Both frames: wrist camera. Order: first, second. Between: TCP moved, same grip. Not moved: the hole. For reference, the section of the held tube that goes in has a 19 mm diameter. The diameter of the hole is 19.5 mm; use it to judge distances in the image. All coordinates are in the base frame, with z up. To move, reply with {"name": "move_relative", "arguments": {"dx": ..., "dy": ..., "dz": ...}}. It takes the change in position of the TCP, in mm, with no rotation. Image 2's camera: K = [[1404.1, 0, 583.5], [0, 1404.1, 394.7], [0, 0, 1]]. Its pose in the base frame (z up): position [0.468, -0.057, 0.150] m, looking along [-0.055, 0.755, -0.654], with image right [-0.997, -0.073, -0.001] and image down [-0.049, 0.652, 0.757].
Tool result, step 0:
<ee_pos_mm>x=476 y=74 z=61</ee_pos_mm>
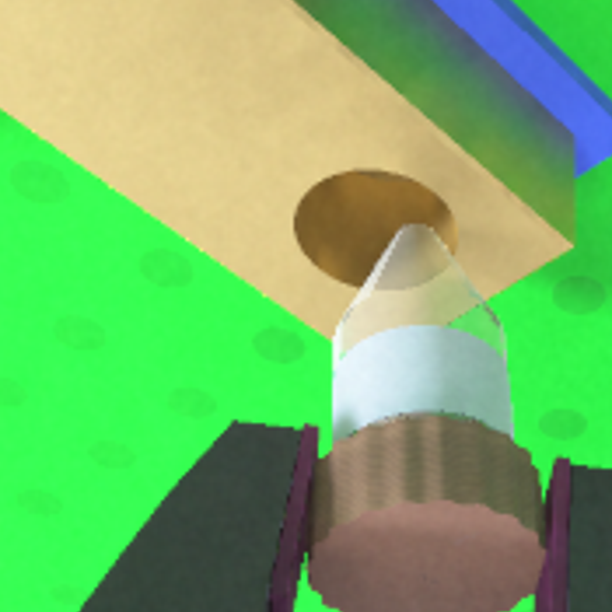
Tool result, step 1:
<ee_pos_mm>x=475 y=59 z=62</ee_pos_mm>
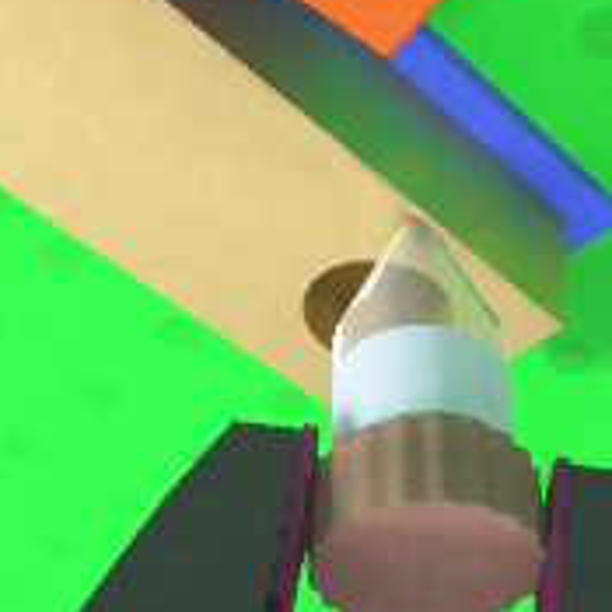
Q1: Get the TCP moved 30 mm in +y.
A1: {"name": "move_relative", "arguments": {"dx": 0, "dy": 30, "dz": 0}}
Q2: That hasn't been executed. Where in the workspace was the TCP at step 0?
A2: x=476 y=74 z=61
